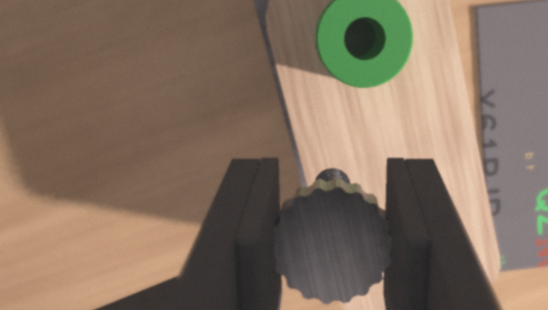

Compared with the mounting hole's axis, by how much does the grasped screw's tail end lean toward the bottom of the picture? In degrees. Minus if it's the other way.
0.8
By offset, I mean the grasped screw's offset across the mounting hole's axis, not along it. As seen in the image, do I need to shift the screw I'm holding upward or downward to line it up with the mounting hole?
upward
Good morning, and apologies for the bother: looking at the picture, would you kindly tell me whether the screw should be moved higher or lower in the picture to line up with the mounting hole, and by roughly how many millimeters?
Higher, by 22.2 mm
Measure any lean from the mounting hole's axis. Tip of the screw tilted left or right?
Right
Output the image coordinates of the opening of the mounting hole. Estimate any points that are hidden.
(364, 38)
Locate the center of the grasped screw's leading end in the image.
(332, 185)
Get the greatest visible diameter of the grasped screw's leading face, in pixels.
37 px
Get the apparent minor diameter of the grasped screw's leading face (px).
35 px
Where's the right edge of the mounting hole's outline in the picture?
(385, 38)
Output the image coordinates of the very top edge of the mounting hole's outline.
(365, 16)
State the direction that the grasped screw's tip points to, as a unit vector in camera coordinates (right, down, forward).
[0.00, -0.27, 0.96]
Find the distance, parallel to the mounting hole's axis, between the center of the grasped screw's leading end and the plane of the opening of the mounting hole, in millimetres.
Can't tell exactly from nearly end-on: probably 9 to 24 mm. A look from the side would settle it.
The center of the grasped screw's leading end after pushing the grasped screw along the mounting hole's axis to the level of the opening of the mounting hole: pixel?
(327, 162)
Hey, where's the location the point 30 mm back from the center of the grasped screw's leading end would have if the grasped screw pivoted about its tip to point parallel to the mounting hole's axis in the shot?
(341, 236)
